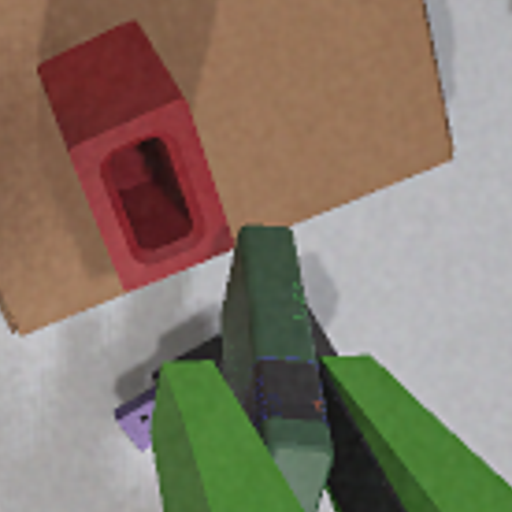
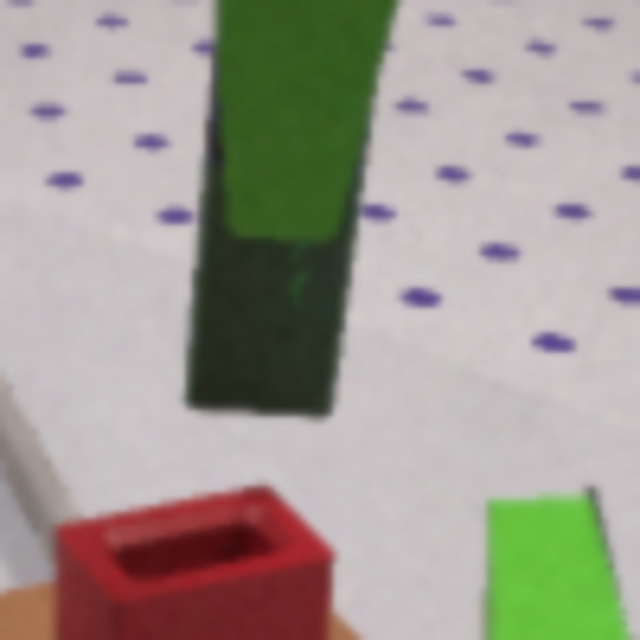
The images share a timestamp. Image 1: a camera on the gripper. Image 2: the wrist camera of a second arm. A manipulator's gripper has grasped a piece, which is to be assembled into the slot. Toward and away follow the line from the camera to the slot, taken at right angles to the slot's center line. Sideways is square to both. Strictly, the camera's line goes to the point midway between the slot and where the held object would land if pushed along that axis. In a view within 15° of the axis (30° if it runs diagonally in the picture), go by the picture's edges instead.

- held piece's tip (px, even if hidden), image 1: [255, 275]
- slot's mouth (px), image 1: [153, 200]
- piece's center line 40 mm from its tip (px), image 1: [275, 427]
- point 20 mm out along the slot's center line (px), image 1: [181, 258]
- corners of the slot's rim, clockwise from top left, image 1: [106, 162], [164, 136], [199, 237], [144, 260]
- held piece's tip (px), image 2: [258, 396]
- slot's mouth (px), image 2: [194, 540]
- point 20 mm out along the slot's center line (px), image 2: [200, 395]
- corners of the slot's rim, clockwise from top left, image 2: [104, 537], [250, 507], [284, 543], [136, 575]
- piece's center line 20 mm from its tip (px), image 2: [272, 266]
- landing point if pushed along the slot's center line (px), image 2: [253, 484]
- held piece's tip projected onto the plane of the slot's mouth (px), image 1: [234, 239]
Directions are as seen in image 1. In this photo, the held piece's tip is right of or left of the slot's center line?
right
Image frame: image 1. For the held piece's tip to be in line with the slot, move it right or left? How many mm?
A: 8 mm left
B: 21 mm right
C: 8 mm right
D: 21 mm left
A
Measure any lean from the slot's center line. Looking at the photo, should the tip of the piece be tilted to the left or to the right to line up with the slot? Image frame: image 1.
To the left.
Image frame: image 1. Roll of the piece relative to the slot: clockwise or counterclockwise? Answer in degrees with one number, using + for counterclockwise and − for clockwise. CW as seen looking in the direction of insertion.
-25.0
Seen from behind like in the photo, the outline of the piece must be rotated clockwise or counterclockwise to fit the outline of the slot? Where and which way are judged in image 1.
counterclockwise
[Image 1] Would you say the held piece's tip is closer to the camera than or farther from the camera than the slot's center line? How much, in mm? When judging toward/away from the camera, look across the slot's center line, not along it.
farther, 14 mm
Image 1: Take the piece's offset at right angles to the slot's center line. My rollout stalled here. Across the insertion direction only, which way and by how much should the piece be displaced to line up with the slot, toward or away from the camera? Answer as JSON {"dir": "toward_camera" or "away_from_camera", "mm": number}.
{"dir": "toward_camera", "mm": 14}
